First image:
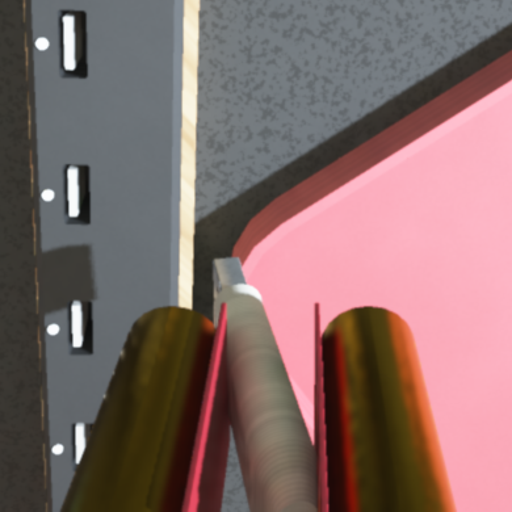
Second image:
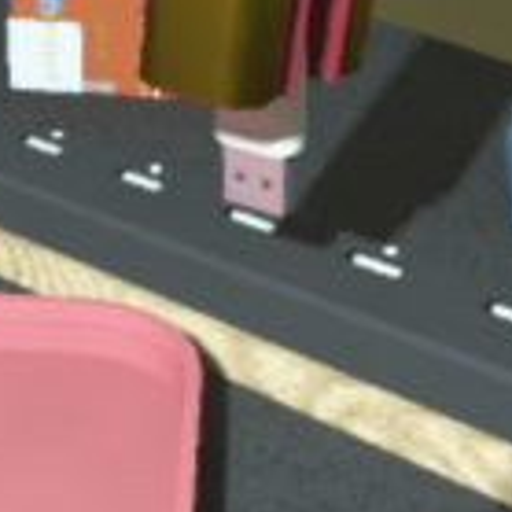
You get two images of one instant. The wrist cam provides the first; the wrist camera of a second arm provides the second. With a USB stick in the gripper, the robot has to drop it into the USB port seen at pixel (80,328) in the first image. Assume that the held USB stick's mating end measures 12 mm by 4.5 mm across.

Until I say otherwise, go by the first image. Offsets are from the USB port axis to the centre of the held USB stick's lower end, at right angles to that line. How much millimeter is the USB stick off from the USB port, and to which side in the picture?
26.0 mm to the right

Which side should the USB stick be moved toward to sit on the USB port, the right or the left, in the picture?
left

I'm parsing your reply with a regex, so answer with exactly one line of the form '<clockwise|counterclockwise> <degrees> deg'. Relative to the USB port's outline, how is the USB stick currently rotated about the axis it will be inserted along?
counterclockwise 4 deg

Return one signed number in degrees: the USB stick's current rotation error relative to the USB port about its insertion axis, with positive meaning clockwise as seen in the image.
-4

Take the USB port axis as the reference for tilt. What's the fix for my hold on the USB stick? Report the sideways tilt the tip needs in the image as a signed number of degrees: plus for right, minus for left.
7°

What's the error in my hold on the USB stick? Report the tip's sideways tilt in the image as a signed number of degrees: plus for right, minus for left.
-7°

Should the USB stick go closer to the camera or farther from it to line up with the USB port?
Farther
